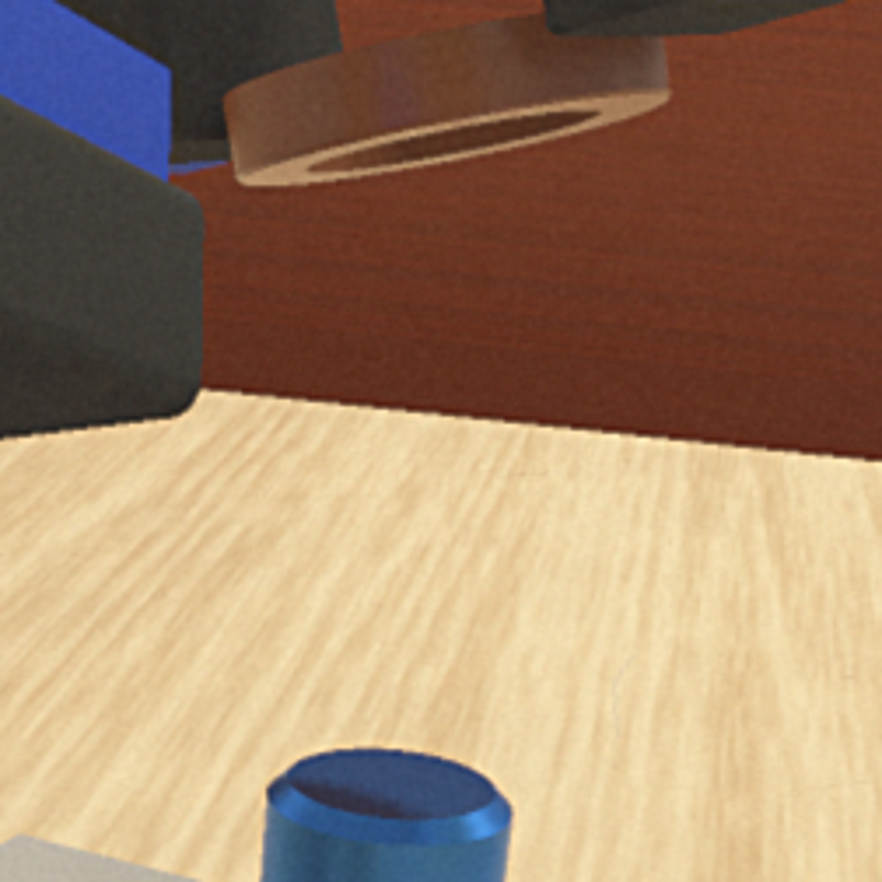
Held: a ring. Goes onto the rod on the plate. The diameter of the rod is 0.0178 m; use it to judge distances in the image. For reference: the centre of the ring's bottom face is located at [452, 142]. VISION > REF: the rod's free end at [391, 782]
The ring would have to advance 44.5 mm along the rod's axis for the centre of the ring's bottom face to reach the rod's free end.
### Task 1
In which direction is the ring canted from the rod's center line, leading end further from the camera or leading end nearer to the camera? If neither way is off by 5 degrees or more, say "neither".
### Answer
Nearer
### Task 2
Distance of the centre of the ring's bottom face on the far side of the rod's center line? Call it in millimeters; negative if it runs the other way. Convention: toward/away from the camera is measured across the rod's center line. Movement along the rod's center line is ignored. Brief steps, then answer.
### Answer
Leading end at [452, 142], rod at [391, 782]
Gap along the axis ≈ 44.5 mm
Pushed straight on, it lands at [391, 788]
Its miss has a component of 5.3 px nearer to the camera
Scale that way ≈ 4.7 px/mm
Offset = 5.3 / 4.7 = 1.1 mm
Answer: -1.1
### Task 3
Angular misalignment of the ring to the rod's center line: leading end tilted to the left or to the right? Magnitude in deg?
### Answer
Right, 15 degrees
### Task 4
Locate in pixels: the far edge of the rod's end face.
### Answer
[394, 749]
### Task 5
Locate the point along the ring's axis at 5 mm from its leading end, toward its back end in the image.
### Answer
[440, 62]
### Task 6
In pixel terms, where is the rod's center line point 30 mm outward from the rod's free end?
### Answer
[431, 362]
